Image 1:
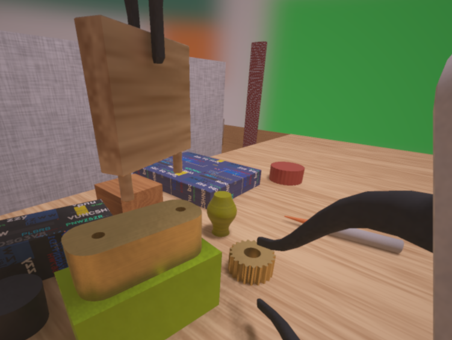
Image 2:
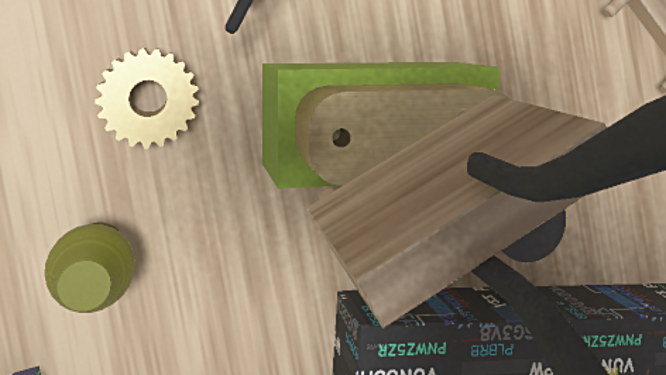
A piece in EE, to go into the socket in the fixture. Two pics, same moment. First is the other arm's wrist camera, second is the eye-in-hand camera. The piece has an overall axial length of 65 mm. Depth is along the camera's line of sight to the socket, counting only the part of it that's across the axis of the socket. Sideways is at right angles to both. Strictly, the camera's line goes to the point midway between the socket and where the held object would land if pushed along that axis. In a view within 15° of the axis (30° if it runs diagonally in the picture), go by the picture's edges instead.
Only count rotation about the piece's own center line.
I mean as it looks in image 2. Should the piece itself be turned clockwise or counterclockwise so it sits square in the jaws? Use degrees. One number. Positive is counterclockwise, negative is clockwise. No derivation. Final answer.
-28
